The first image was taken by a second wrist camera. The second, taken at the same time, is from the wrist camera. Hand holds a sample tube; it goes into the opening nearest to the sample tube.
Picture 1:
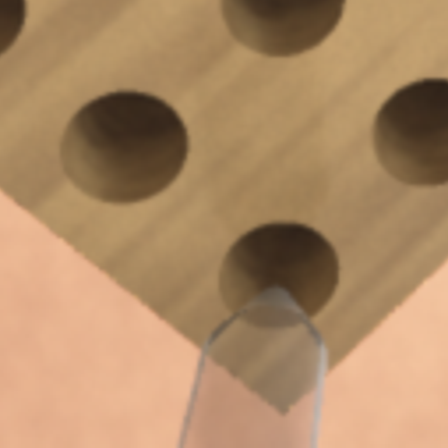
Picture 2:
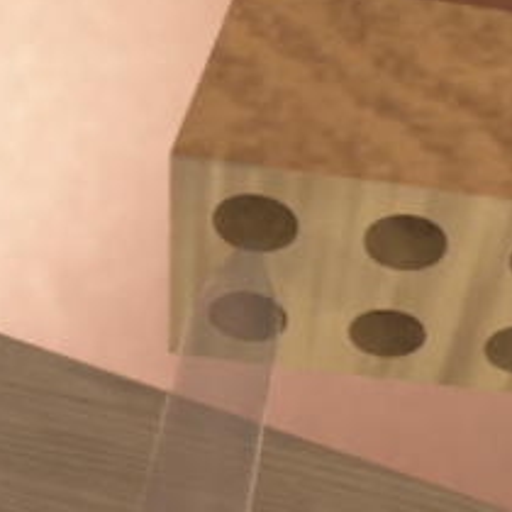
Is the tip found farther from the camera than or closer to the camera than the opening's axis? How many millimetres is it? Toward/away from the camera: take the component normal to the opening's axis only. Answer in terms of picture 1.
0 mm
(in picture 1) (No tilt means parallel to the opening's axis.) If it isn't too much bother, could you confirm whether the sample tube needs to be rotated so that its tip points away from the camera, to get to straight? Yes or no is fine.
No
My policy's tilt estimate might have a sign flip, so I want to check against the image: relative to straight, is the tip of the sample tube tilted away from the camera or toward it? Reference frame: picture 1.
The tip is tilted away from the camera.
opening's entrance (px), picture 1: x=279, y=275
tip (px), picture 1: x=274, y=300
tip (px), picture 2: x=249, y=246
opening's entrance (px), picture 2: x=255, y=223
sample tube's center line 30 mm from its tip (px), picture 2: x=207, y=447
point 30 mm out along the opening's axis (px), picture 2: x=204, y=407
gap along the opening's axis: 4 mm
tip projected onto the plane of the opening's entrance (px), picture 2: x=255, y=223
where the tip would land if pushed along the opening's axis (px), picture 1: x=278, y=276
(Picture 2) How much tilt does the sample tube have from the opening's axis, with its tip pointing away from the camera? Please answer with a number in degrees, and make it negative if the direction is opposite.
-3
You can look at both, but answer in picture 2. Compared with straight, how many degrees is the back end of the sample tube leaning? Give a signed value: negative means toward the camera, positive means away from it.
+3°
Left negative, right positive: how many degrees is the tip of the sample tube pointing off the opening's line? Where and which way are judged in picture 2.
-3°
